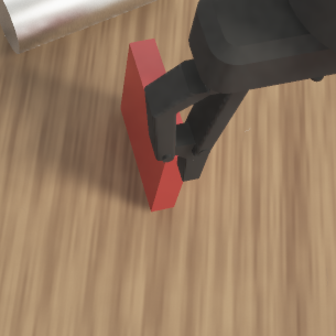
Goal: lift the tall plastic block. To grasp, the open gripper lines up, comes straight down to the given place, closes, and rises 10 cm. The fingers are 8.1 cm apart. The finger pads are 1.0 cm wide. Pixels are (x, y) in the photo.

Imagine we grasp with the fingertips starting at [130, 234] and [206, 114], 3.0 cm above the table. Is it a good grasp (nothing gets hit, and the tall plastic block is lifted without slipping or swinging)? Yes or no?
Yes
